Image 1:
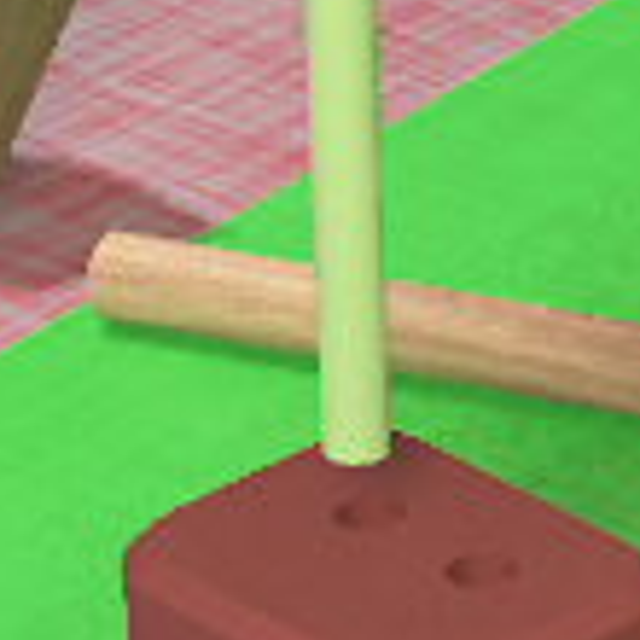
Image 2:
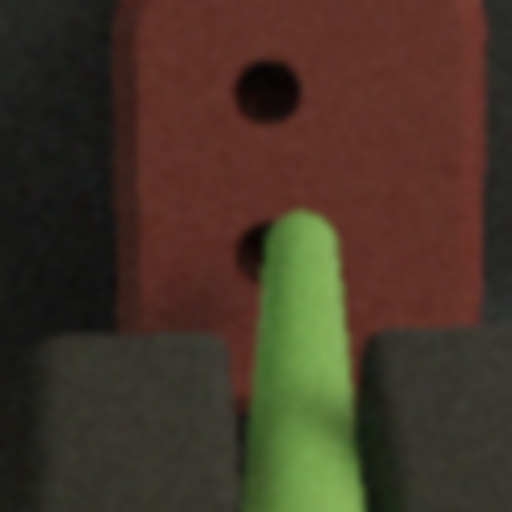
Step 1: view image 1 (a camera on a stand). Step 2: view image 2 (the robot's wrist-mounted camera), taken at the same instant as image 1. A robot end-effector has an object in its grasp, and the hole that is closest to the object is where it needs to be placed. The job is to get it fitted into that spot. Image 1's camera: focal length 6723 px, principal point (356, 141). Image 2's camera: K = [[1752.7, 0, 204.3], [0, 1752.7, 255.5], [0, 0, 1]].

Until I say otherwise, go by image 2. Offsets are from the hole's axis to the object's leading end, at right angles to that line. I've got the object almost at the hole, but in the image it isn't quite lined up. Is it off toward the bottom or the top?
top

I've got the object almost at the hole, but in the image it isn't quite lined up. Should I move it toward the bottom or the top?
bottom

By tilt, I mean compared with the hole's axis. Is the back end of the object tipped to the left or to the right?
left

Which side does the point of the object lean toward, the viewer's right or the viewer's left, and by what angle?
The viewer's right, 3°

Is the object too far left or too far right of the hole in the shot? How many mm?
Right, 2.2 mm

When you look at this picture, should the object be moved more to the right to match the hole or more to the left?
left

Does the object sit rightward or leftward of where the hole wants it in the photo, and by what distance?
Rightward, 2.2 mm
